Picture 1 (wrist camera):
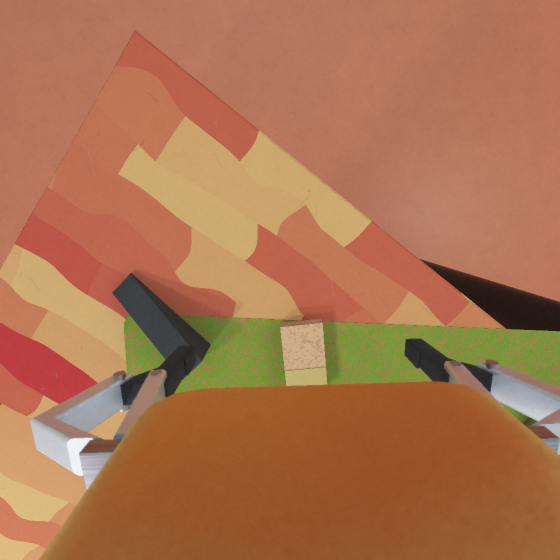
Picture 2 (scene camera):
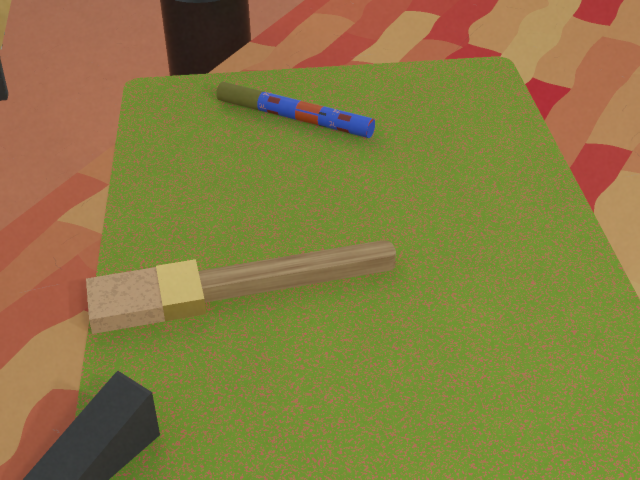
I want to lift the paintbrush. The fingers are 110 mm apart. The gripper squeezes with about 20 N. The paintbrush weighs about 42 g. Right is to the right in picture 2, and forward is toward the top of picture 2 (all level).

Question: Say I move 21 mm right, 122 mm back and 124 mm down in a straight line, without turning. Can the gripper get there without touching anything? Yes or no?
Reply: Yes
